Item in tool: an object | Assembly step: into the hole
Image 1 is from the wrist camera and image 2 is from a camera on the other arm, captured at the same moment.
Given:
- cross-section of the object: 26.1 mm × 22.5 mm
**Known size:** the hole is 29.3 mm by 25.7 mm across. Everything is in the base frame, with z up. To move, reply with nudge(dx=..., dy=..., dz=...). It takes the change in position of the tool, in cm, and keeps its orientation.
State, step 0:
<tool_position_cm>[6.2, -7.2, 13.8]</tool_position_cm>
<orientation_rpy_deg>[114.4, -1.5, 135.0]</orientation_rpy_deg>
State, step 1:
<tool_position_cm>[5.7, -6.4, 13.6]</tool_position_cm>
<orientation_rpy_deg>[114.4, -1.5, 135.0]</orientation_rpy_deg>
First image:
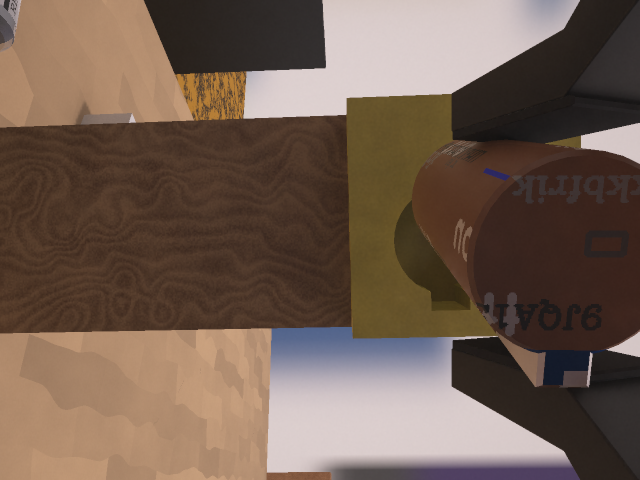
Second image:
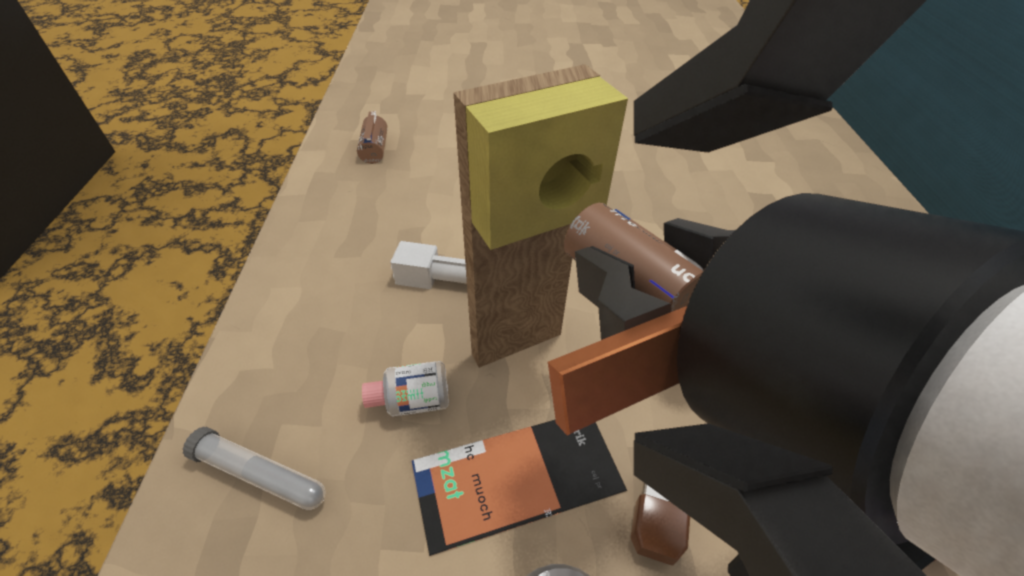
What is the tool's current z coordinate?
13.6
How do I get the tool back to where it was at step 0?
nudge(dx=0.5, dy=-0.8, dz=0.2)
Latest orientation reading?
[114.4, -1.5, 135.0]
